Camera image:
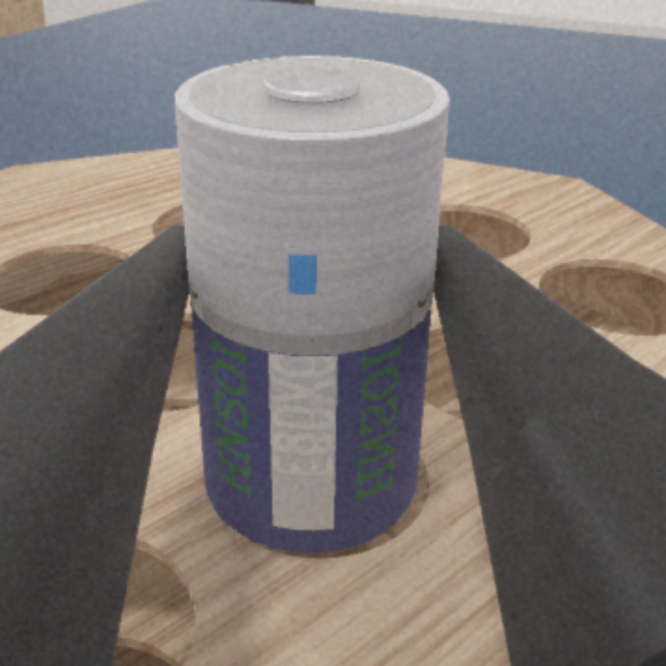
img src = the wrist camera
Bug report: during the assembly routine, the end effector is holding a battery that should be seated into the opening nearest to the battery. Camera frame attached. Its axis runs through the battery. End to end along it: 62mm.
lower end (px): (310, 472)
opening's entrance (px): (319, 474)
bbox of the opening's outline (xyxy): [209, 408, 428, 558]
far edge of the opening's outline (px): (318, 408)
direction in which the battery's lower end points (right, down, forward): [0.00, 0.88, 0.48]
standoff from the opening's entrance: 1.8 mm
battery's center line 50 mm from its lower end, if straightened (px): (310, 170)
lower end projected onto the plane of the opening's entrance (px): (310, 481)
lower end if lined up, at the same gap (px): (319, 465)
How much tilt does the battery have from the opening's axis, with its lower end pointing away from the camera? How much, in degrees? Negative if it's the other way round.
1
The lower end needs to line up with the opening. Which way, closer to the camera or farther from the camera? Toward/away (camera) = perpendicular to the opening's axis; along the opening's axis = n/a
farther
